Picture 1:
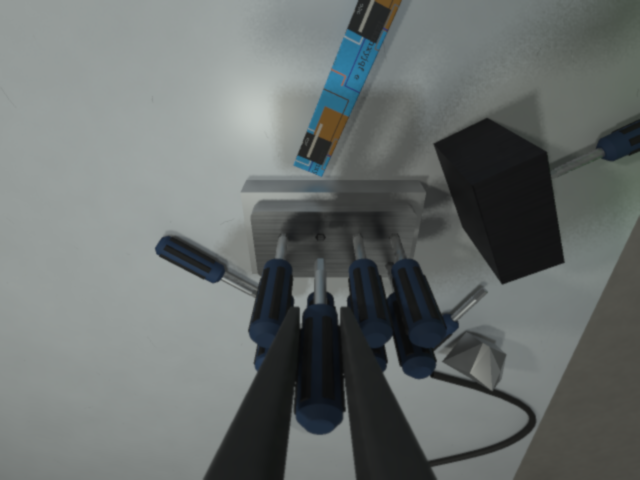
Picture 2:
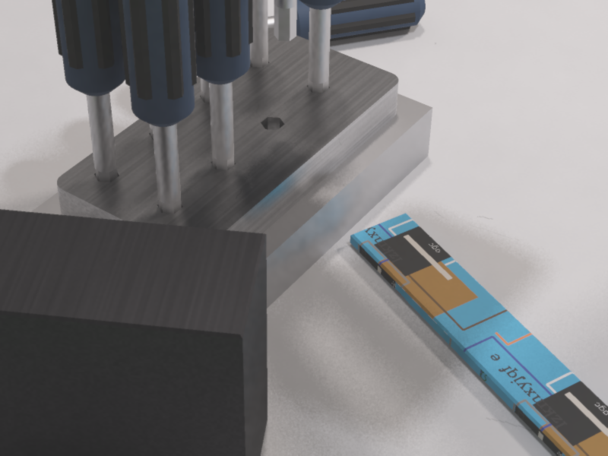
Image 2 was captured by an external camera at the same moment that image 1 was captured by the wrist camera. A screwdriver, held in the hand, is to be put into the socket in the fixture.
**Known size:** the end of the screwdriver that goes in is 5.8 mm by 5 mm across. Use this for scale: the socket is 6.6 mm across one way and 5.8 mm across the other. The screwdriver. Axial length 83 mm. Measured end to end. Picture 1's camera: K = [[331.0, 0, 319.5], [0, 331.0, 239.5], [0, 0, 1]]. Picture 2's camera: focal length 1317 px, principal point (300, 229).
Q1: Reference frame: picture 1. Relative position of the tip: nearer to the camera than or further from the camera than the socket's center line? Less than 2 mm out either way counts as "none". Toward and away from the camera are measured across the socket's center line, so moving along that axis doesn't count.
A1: nearer

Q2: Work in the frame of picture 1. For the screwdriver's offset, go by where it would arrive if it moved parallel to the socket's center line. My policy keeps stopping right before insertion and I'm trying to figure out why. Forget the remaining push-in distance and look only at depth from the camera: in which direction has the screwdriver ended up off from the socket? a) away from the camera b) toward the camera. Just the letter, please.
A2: b

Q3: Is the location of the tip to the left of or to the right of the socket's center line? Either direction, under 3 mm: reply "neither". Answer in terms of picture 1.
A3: neither
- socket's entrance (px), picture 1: (320, 237)
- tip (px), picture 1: (320, 261)
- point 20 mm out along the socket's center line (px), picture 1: (320, 257)
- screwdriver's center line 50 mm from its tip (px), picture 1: (320, 340)
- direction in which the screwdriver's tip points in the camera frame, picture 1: [0.00, -0.55, 0.84]
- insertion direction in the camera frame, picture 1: [0.00, -0.55, 0.83]
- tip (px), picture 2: (285, 36)
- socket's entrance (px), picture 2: (272, 123)
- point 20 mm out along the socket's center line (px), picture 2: (272, 61)
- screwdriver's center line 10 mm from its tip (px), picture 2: (285, 2)
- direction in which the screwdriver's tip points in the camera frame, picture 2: [-0.02, 0.76, 0.65]
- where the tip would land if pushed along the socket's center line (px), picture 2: (284, 128)
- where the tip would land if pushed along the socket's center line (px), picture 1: (320, 231)
